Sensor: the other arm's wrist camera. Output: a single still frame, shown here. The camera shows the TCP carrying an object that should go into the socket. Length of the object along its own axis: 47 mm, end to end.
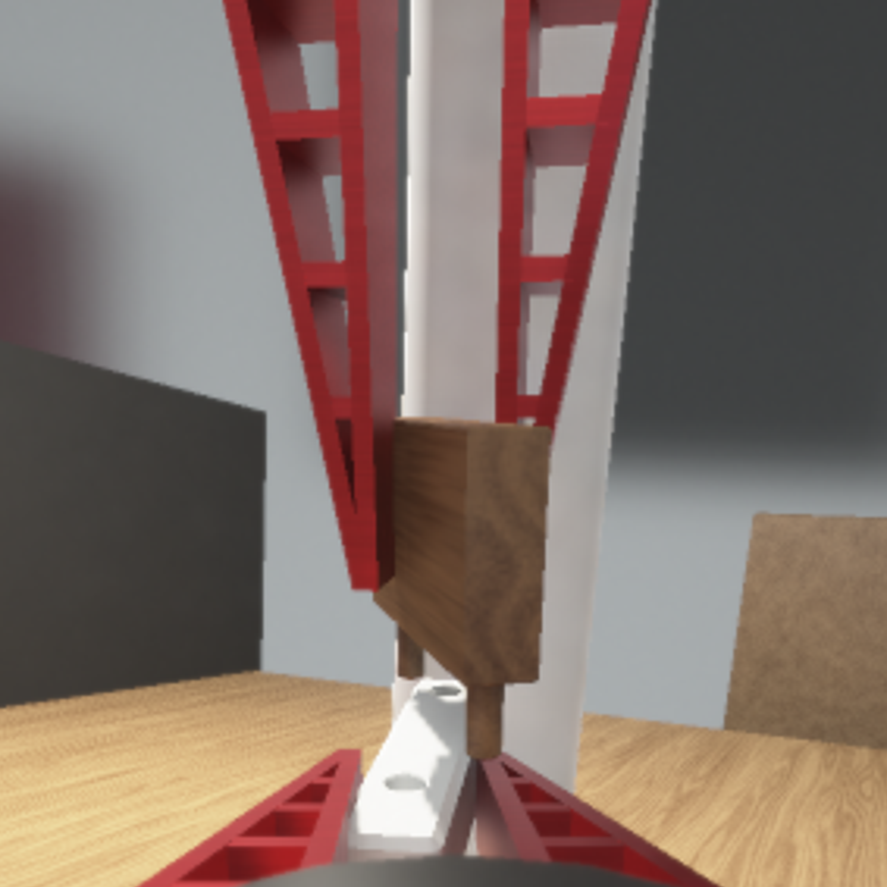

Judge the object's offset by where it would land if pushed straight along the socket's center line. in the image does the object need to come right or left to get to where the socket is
left
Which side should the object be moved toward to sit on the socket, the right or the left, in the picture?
left
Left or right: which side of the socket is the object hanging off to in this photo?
right
